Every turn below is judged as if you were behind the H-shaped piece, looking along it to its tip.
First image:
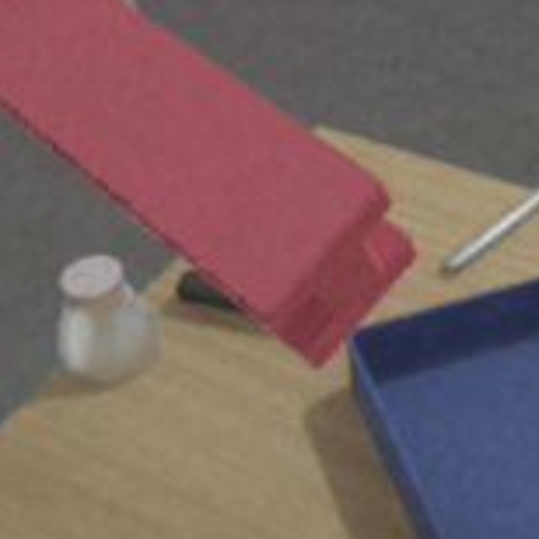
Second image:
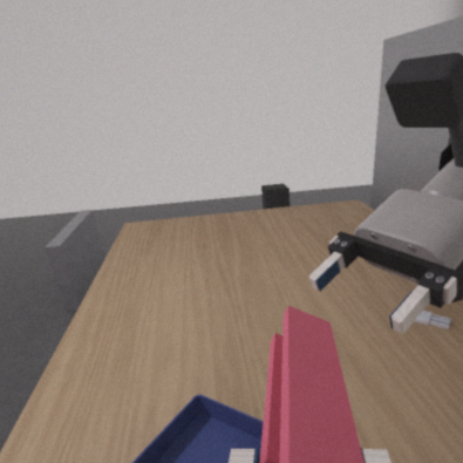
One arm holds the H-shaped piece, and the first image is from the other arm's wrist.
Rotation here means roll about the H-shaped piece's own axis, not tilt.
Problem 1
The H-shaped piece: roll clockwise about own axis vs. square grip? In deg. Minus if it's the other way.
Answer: +25
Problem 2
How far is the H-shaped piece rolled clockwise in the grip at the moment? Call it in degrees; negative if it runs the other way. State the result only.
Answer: +25
